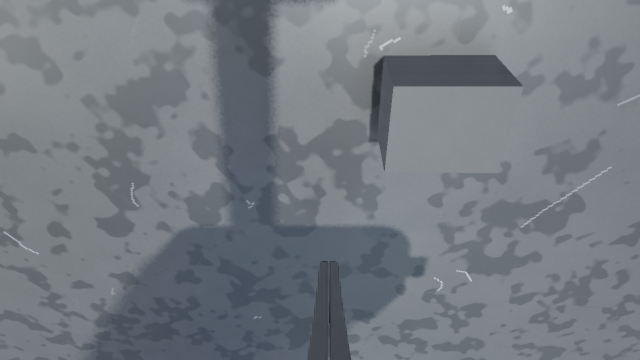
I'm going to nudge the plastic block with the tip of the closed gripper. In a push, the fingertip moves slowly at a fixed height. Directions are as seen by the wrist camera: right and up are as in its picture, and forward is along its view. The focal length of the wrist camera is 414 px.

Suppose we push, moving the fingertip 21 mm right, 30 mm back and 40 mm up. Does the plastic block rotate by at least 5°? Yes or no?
Yes
